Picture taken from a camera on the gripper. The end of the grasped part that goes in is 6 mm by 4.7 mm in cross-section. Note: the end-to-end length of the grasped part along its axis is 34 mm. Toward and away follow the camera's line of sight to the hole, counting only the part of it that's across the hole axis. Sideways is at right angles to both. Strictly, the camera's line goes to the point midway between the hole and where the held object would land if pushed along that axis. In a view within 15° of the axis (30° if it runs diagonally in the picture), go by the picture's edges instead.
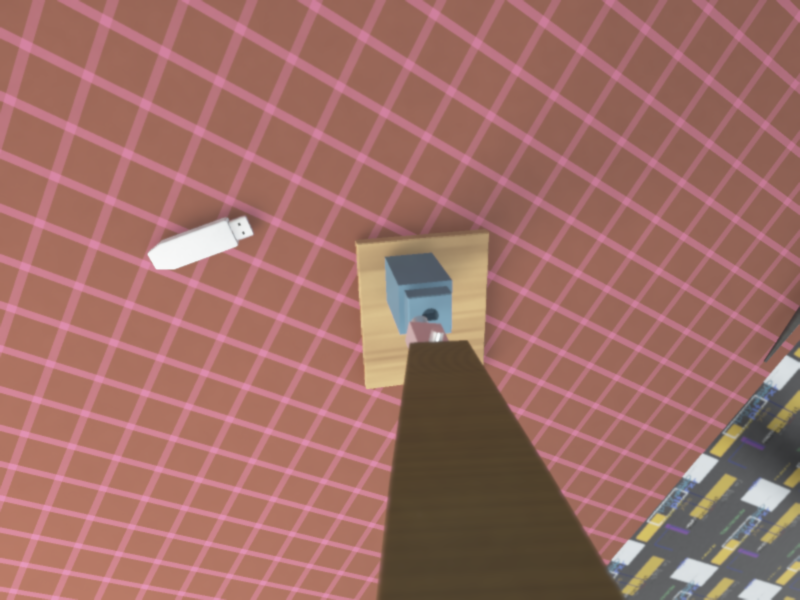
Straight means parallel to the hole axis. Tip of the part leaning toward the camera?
Yes
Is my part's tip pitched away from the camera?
No.
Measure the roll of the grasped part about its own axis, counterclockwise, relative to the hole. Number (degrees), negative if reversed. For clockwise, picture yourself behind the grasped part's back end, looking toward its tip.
-12
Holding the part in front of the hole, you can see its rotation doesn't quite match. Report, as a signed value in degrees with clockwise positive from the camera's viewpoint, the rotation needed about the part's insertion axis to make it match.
-12 degrees
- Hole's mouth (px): (430, 316)
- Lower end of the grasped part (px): (419, 322)
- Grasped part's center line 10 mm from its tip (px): (425, 338)
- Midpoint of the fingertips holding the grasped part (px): (438, 366)
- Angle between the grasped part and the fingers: 10°
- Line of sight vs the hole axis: 29°
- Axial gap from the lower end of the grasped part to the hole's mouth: 4.0 mm
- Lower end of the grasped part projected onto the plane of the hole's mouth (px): (416, 317)
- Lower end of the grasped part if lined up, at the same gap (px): (433, 321)
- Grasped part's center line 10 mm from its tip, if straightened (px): (425, 336)
